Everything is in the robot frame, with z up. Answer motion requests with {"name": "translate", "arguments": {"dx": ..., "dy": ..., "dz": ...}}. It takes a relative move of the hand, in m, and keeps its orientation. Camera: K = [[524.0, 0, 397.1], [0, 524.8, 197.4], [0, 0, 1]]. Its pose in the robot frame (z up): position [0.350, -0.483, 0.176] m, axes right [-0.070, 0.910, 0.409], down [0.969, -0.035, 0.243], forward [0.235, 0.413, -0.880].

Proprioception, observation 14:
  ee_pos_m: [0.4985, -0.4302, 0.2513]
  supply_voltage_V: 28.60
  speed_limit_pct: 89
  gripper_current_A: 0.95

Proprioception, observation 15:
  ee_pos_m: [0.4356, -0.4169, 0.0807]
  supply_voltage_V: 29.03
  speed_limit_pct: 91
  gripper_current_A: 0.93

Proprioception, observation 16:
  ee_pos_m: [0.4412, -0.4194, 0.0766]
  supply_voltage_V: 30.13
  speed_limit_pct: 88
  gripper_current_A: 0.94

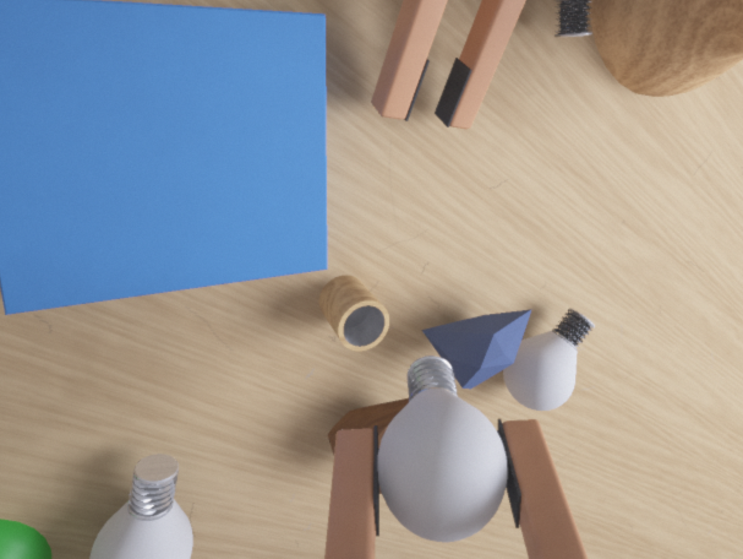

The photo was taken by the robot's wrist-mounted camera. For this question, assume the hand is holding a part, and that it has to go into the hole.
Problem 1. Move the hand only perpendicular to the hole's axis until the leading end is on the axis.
{"name": "translate", "arguments": {"dx": -0.0006, "dy": -0.0089, "dz": 0.0000}}
